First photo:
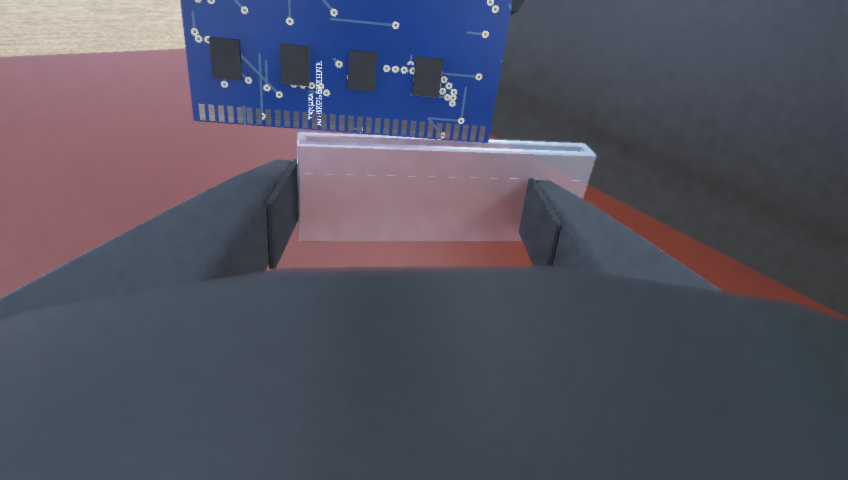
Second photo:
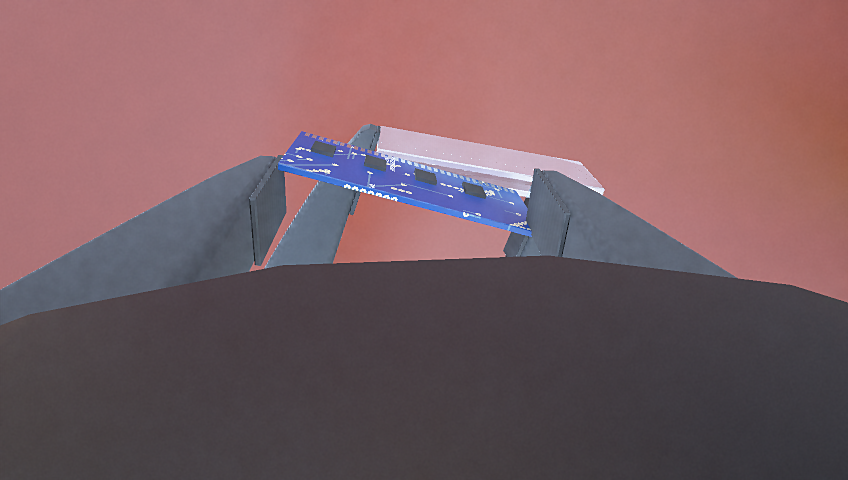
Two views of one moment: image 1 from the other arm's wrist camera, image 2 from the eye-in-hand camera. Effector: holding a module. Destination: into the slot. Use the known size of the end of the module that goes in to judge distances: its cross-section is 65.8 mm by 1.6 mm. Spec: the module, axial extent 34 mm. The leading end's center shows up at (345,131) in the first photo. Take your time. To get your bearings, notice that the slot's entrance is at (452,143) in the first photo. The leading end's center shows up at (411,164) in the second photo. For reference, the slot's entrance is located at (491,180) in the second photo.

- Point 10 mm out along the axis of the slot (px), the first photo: (458,102)
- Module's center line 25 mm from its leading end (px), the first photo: (349,13)
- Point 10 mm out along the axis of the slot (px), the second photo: (496,192)
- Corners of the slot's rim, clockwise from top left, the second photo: (382,156), (597,193), (593,203), (381,166)
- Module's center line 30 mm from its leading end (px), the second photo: (415,197)
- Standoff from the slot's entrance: 1 mm
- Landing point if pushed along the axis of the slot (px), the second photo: (411,162)
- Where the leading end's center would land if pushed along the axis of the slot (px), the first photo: (345,137)
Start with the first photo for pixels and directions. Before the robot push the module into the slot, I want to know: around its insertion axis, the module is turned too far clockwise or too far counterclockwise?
Too far clockwise
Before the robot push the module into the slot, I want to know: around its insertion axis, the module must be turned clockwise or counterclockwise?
Counterclockwise
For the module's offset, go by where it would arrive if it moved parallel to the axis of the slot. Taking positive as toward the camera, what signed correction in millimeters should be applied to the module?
-3 mm
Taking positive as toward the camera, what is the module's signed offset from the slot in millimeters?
+3 mm
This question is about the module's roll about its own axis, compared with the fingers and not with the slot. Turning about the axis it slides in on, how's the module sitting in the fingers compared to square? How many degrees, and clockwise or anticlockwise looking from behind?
13 degrees clockwise
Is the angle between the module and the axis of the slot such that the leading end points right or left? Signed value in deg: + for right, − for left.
0
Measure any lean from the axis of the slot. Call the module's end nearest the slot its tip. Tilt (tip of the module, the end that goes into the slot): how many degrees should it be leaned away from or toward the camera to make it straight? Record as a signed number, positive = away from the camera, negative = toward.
4°
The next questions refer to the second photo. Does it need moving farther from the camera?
Yes.
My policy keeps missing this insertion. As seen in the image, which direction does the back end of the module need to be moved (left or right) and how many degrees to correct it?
Left, 2 degrees
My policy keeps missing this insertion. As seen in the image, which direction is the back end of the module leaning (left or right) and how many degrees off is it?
Right, 2 degrees
